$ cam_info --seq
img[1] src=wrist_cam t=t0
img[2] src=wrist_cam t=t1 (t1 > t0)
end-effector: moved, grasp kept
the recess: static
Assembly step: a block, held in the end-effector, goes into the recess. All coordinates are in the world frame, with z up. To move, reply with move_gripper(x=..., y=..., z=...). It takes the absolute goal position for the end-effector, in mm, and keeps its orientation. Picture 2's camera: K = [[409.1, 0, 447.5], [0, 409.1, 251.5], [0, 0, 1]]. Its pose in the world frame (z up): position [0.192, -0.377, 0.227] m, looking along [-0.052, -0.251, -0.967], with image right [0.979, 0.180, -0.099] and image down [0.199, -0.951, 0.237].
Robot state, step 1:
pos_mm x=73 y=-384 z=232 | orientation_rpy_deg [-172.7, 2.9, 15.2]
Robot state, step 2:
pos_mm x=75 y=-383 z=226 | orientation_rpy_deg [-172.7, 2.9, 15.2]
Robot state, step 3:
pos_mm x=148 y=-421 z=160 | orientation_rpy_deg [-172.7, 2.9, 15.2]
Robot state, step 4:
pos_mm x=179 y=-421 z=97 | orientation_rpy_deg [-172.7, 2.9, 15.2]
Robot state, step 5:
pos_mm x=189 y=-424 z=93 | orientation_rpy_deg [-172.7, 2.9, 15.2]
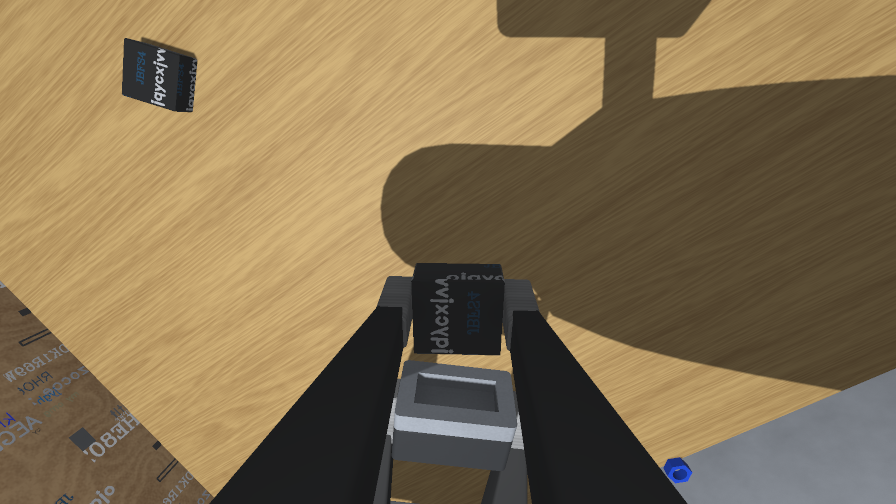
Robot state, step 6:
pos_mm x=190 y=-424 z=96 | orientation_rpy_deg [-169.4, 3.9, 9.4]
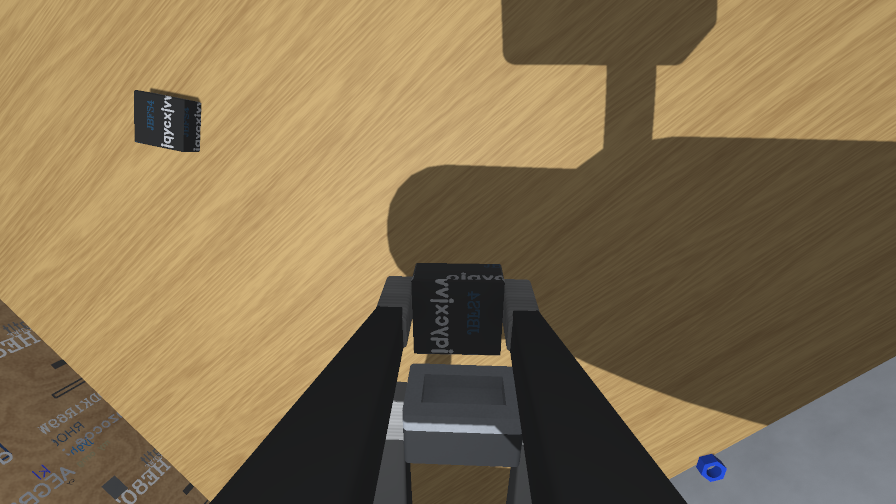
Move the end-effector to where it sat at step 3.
move_gripper(x=148, y=-421, z=160)
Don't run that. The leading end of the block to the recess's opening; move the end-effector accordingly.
move_gripper(x=196, y=-443, z=91)
